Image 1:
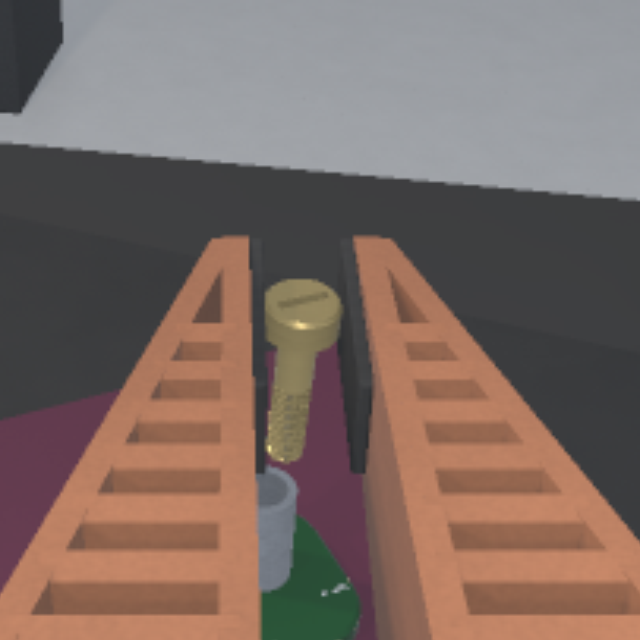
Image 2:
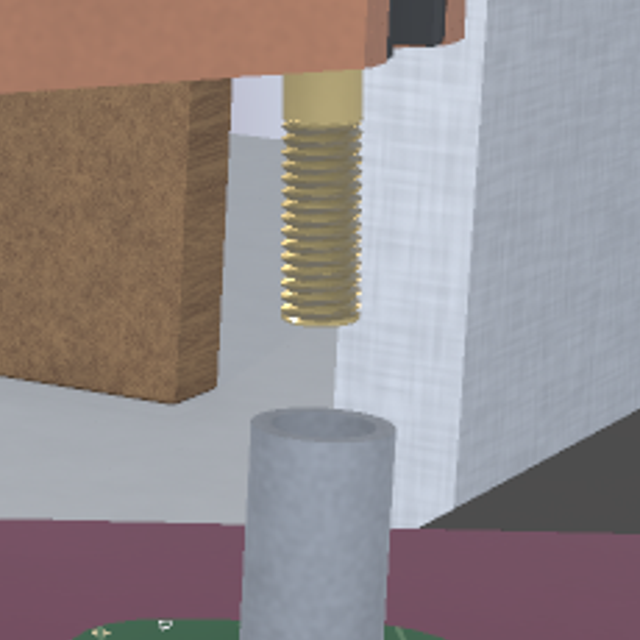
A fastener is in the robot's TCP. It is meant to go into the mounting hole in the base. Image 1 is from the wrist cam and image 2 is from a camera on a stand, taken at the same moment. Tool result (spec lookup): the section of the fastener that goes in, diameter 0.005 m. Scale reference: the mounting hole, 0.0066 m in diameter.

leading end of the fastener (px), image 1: (284, 449)
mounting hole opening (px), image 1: (263, 488)
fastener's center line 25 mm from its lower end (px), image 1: (303, 300)
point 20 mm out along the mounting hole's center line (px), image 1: (271, 374)
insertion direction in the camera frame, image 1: [-0.03, 0.81, 0.59]
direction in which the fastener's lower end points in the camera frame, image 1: [-0.06, 0.78, 0.62]
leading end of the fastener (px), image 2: (320, 318)
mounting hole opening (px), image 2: (323, 424)
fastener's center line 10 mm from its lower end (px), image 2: (322, 155)
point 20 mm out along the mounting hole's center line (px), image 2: (342, 102)
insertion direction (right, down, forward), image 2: [-0.06, 0.97, 0.22]
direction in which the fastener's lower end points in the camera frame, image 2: [-0.01, 0.97, 0.24]
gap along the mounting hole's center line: 7.1 mm
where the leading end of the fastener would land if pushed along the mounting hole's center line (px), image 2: (314, 433)
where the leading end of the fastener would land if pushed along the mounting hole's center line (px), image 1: (281, 488)
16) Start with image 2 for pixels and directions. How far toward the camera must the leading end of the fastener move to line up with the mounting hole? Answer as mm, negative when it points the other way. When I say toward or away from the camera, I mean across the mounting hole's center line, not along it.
-2.3
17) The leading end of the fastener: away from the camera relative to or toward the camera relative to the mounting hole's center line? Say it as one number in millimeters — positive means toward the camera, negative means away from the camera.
+2.3
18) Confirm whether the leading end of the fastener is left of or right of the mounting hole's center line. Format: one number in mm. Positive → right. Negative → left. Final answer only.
-0.6
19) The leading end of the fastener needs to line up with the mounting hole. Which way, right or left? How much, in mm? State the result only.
right, 0.6 mm
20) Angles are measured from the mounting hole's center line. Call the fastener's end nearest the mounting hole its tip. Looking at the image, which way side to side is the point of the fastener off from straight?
Right
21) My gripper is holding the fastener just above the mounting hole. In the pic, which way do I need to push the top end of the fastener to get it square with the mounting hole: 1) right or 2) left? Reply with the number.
1
